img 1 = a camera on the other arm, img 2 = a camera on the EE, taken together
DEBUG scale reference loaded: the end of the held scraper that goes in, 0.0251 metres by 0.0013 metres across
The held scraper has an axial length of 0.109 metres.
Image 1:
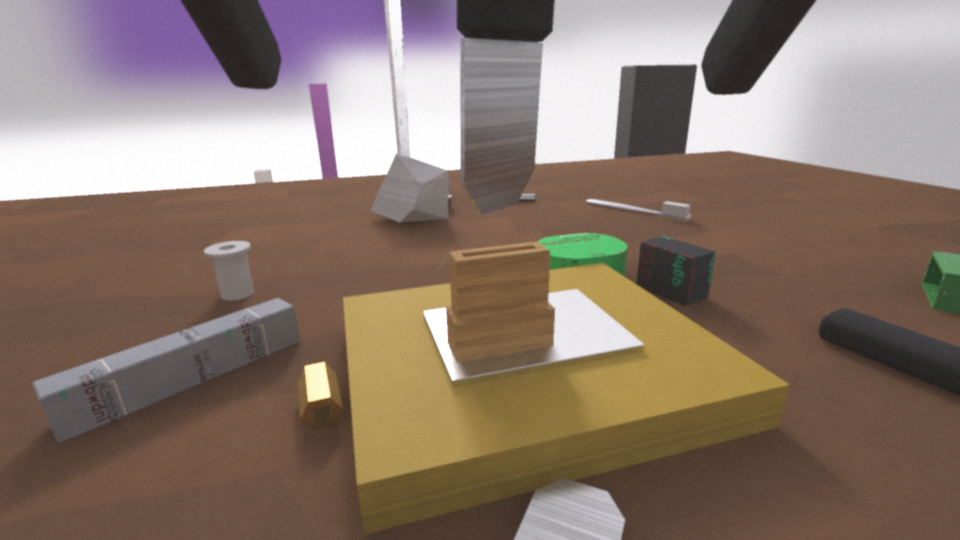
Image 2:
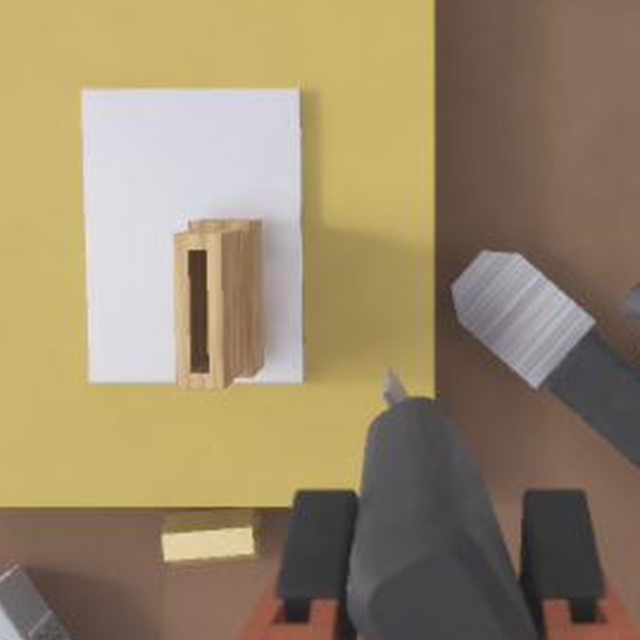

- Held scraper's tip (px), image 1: (498, 208)
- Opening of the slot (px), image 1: (499, 250)
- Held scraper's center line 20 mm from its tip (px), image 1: (502, 122)
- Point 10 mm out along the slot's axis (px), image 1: (499, 224)
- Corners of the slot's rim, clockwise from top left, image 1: (460, 253), (532, 245), (537, 248), (463, 257)
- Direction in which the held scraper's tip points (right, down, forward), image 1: [-0.02, 0.92, 0.40]
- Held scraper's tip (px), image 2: (418, 414)
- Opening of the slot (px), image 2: (198, 311)
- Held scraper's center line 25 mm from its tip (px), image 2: (422, 442)
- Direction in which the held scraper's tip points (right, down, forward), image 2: [-0.05, -0.05, 1.00]
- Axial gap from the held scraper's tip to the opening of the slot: 29.3 mm
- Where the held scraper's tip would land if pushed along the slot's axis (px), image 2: (421, 386)
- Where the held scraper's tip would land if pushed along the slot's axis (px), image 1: (499, 317)

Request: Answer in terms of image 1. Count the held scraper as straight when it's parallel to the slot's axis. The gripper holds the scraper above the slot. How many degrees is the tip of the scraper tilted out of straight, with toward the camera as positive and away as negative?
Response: -2.0°

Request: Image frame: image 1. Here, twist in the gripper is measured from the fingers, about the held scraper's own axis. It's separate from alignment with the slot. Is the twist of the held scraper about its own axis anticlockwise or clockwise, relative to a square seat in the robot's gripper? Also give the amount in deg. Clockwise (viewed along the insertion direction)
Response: Anticlockwise, 30.4°

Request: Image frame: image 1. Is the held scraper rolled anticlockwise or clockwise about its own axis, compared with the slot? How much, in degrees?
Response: Anticlockwise, 30.4°

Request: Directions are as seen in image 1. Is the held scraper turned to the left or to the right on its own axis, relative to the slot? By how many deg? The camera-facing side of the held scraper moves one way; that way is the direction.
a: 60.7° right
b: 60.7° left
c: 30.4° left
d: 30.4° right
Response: d

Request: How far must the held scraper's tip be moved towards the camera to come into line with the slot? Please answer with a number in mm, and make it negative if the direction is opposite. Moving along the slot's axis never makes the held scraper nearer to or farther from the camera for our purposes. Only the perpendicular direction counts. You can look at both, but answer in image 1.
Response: -52.9

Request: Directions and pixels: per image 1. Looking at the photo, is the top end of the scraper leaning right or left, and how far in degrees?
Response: Right, 2.3°
